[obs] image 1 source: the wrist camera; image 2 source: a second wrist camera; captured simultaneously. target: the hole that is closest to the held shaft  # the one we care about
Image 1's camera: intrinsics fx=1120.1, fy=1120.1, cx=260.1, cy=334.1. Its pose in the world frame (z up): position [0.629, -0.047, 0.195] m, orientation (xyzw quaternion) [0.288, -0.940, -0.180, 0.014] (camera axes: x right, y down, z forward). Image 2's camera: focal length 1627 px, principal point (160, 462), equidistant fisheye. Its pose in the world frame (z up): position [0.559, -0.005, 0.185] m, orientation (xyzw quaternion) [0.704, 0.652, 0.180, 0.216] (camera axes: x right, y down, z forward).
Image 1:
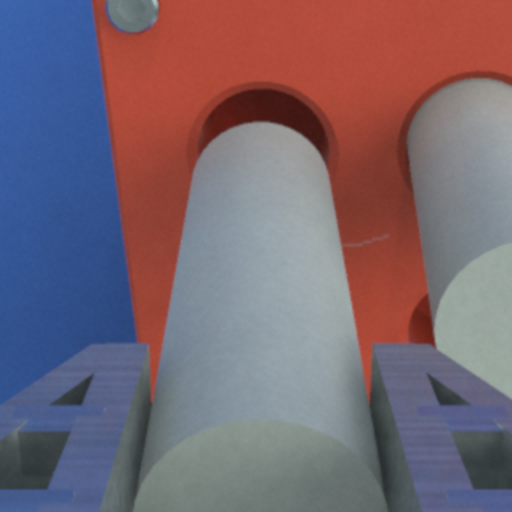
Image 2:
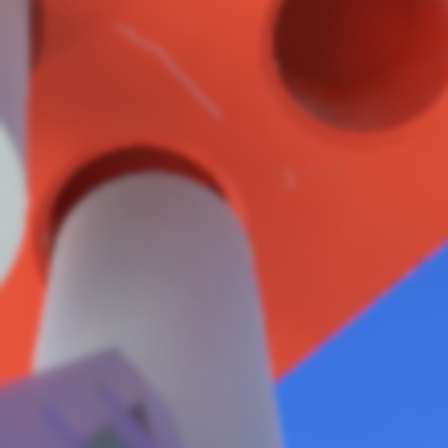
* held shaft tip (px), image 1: (260, 190)
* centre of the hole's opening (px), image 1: (262, 156)
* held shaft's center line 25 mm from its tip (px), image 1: (260, 266)
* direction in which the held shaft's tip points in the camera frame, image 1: [0.00, -0.44, 0.90]
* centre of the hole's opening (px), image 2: (141, 239)
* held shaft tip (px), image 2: (153, 269)
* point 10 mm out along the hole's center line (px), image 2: (148, 278)
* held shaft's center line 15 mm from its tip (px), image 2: (152, 331)
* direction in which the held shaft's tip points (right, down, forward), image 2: [0.00, -0.44, 0.90]
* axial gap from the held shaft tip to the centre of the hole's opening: 10 mm
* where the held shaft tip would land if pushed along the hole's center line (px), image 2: (145, 230)
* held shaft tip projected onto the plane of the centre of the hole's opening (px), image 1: (265, 163)
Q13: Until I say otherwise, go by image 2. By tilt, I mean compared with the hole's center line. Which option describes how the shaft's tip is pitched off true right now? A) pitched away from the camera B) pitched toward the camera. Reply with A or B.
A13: A
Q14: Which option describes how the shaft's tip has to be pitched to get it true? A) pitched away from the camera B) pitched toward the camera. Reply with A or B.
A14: B
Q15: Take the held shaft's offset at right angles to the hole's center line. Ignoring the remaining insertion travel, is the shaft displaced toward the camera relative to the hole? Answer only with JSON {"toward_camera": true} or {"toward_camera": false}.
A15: {"toward_camera": true}
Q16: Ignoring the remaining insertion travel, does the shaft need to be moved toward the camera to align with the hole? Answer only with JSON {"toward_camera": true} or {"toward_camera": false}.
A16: {"toward_camera": false}
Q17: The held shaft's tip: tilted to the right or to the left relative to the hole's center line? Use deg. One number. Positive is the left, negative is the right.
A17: -4
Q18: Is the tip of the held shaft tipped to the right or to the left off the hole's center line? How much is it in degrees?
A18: right, 4°
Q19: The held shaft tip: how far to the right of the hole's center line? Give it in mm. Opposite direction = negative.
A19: 1
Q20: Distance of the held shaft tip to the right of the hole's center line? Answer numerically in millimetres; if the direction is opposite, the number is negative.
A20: 1
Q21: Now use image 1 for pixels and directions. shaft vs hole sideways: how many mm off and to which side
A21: 1 mm, right
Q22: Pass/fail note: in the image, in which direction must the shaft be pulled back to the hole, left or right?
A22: Left
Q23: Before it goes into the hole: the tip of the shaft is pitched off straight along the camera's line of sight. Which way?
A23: Away from the lens
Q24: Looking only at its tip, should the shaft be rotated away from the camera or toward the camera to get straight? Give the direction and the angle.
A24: Toward the camera, 3°
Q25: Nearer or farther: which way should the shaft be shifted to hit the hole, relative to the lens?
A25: Nearer
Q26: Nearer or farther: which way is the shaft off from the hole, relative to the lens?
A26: Farther
